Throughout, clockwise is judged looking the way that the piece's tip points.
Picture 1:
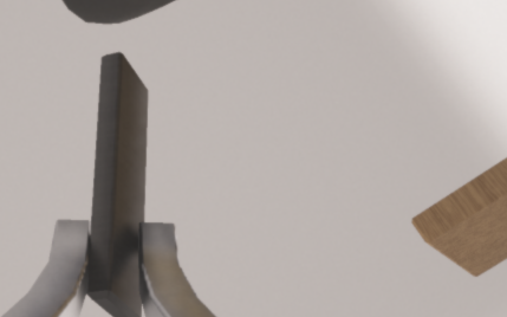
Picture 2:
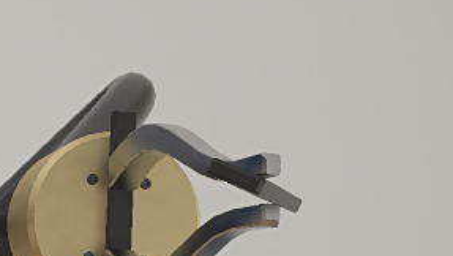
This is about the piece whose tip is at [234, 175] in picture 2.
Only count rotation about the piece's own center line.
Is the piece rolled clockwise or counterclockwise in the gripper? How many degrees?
24 degrees counterclockwise
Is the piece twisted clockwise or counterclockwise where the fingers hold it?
counterclockwise
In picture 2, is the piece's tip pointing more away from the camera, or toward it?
toward
